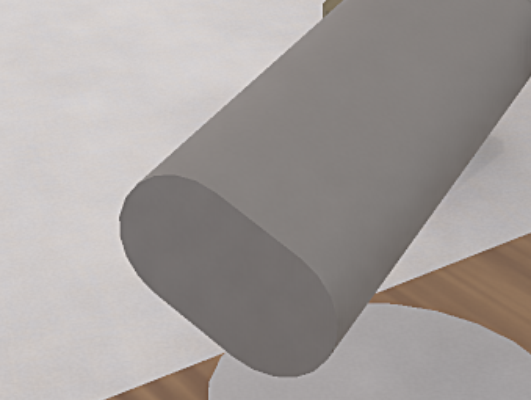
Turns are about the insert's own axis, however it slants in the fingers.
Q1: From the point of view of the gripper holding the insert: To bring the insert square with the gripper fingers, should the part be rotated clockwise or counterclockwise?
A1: clockwise
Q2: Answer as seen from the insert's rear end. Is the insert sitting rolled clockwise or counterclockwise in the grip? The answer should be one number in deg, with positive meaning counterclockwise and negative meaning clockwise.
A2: 29
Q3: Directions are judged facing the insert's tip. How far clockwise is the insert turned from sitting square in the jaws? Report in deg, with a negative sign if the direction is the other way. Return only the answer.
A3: 29
